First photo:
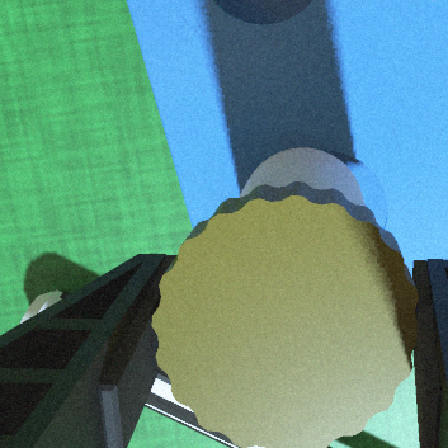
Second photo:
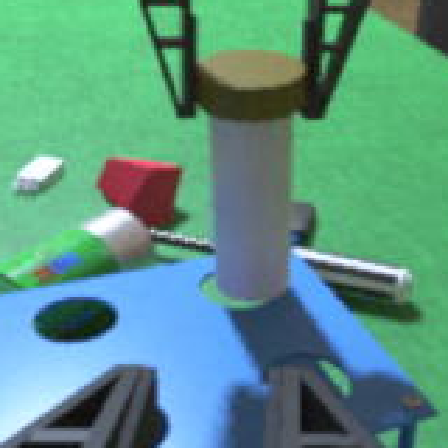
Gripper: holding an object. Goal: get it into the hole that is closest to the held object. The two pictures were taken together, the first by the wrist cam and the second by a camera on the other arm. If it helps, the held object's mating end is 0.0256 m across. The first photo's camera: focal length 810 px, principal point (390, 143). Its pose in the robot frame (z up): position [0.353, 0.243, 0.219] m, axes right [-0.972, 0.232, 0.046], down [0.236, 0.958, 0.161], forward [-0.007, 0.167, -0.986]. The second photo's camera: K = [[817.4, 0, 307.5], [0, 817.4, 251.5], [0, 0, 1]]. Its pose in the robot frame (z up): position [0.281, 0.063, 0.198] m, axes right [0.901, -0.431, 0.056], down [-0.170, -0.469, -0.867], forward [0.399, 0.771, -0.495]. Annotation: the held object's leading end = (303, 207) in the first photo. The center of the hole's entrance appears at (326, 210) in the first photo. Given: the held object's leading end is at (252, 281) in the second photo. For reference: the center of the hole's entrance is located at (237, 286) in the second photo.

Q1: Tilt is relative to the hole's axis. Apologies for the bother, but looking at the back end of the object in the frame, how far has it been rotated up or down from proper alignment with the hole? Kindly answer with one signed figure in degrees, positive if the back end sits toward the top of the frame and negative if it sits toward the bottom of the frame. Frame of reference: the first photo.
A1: +3°
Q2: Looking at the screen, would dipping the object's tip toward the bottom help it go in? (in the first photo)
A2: No
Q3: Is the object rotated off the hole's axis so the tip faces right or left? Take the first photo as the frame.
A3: Left
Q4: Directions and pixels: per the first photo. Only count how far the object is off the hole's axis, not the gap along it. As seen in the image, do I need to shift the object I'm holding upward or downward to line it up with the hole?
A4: downward
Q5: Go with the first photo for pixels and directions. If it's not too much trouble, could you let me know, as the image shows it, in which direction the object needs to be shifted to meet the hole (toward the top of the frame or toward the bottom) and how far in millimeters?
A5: Toward the bottom of the frame, 1 mm
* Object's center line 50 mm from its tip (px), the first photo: (295, 270)
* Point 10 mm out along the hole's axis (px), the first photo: (325, 222)
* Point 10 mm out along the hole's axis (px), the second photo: (238, 261)
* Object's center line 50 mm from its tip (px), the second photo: (251, 147)
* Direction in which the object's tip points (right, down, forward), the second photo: [-0.03, 0.84, 0.54]
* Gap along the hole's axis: 2 mm
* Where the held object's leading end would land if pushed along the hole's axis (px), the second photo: (252, 287)
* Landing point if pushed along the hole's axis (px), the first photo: (303, 204)
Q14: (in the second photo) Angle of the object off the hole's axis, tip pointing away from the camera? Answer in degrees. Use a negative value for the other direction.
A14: +3
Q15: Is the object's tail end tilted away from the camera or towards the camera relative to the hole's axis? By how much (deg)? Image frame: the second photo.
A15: Towards, 3°
